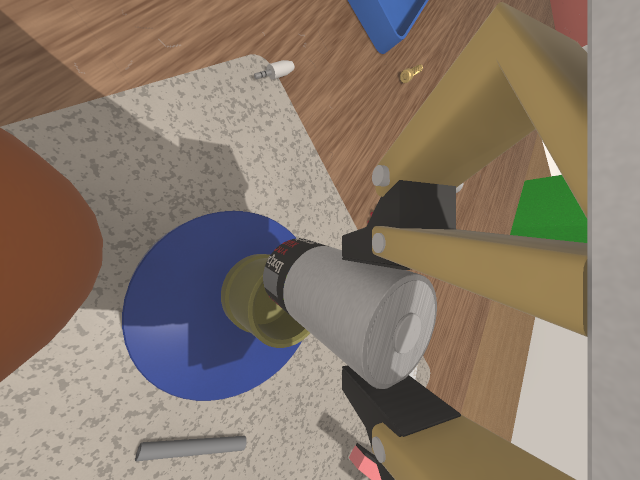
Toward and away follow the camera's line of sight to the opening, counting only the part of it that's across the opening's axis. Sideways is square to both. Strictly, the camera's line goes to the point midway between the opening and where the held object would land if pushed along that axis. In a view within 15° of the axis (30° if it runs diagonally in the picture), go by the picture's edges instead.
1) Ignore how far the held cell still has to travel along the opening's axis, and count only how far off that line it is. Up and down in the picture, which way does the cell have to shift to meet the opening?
Down

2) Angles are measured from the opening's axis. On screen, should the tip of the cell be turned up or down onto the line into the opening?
down
